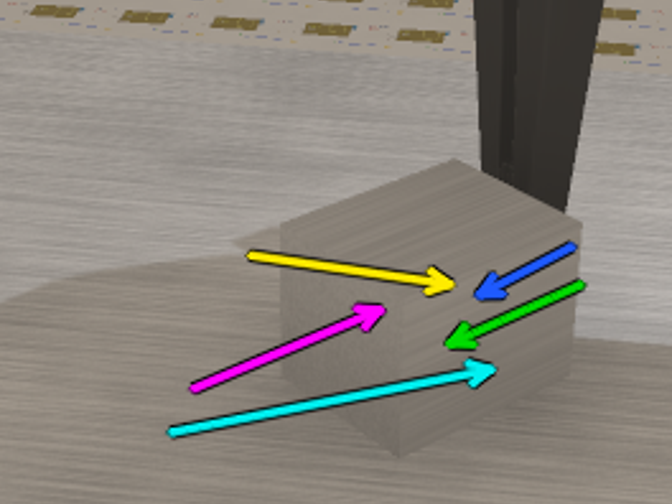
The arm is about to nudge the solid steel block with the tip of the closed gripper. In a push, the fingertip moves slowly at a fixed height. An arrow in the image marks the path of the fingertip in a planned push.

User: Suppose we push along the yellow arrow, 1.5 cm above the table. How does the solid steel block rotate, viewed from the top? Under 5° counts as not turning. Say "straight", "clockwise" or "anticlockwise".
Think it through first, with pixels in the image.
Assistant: The push goes from (250, 255) to (449, 284).
In the image, it goes mostly right.
The center of mass is at (428, 301). Projected to the push's height, it's at (428, 311).
The push's line passes above the center of mass.
Pushing right, above the center of mass, turns it clockwise.
Answer: clockwise
